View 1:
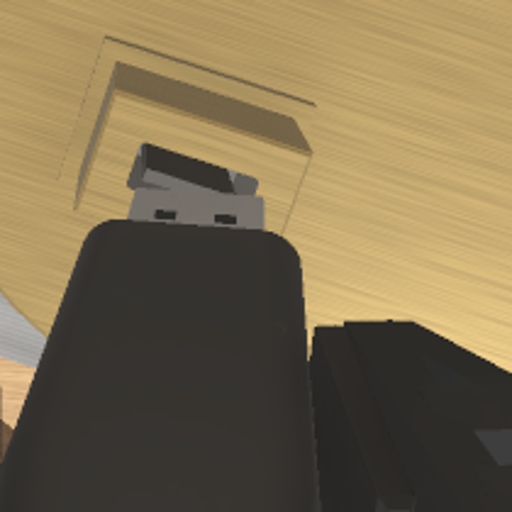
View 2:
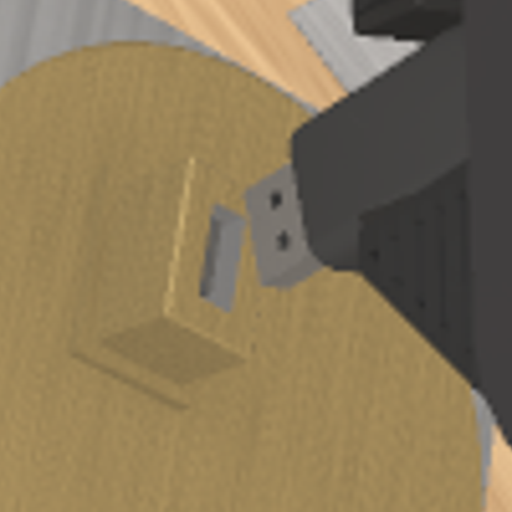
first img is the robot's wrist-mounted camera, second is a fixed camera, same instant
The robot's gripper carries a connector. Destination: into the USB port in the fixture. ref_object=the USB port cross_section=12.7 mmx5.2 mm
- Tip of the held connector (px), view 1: (198, 213)
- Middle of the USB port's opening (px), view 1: (192, 183)
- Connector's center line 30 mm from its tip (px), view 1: (171, 408)
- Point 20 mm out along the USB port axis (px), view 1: (206, 267)
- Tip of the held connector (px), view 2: (265, 240)
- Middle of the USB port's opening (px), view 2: (222, 257)
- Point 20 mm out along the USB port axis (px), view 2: (337, 212)
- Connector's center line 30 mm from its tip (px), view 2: (426, 138)
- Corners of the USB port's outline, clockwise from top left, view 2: (213, 200), (246, 218), (231, 313), (198, 296)
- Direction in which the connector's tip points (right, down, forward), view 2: [-0.62, 0.39, 0.69]
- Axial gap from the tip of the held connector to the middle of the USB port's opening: 7.7 mm
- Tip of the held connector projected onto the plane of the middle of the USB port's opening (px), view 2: (221, 258)
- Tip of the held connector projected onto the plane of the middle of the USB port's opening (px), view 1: (193, 185)

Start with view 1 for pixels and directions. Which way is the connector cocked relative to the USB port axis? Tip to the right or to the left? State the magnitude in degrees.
Right, 8 degrees

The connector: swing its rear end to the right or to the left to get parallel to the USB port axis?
Right

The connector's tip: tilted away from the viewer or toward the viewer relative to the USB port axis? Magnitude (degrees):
Toward, 2 degrees

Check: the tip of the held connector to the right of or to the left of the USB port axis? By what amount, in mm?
Right, 0.1 mm

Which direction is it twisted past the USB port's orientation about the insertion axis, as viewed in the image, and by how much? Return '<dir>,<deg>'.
counterclockwise,17

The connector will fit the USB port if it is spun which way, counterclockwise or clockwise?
clockwise

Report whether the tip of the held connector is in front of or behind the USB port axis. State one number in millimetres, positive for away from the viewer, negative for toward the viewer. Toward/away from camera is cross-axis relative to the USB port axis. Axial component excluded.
0.2

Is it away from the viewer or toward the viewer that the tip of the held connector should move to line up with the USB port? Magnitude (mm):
Toward, 0.2 mm
